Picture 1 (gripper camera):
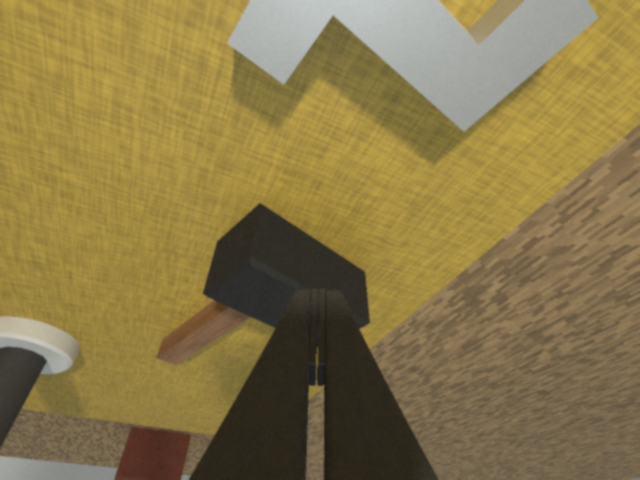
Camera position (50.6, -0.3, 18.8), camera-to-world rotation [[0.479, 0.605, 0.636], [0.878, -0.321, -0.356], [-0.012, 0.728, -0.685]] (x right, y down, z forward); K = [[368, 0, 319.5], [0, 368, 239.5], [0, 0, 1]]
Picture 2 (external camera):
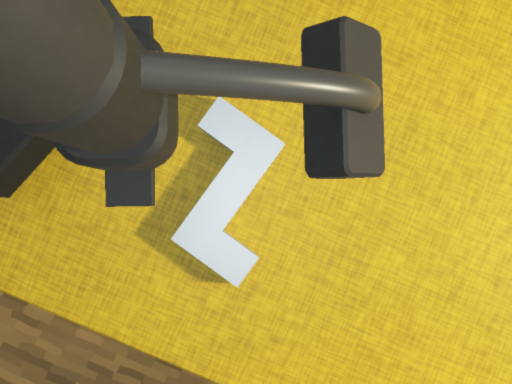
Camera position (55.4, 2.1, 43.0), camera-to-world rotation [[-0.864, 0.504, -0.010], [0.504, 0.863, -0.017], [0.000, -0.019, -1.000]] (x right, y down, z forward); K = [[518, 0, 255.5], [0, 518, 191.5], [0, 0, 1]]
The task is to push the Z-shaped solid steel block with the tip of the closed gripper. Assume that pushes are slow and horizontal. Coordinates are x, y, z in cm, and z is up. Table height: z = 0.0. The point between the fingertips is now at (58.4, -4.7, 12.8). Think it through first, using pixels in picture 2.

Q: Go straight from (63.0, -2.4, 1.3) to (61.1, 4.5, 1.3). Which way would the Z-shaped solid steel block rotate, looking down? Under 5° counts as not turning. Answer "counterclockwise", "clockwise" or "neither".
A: Center of mass: (228, 191)
Path: (146, 201) to (209, 264)
Looking along the push, its line passes 5.2 cm right of the center of mass.
Pushing on the right turns it counterclockwise.
Answer: counterclockwise
